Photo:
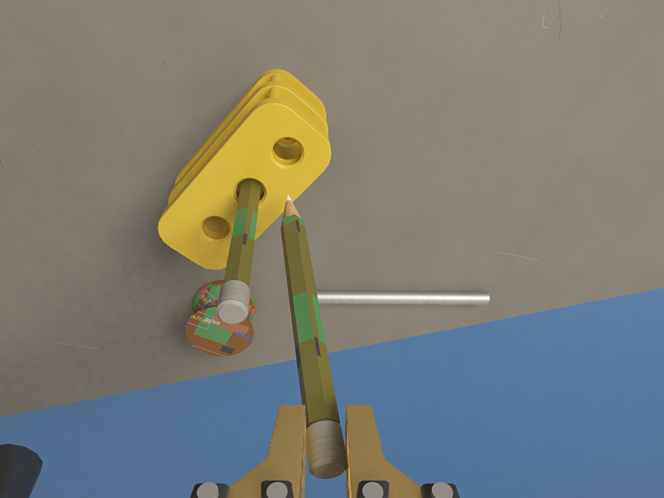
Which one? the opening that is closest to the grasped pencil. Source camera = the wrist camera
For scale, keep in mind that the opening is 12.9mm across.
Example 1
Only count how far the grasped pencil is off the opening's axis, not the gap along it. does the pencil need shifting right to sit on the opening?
no
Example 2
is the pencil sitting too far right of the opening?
yes
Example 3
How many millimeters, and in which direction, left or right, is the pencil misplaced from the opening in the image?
0.9 mm, right
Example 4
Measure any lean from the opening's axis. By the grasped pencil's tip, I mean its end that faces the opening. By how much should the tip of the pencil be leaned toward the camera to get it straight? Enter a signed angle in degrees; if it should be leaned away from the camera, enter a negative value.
-6°
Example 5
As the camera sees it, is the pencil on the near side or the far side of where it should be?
the far side
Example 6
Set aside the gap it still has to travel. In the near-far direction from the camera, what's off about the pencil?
It's too far from the camera.
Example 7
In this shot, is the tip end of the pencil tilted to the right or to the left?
It's tilted to the left.
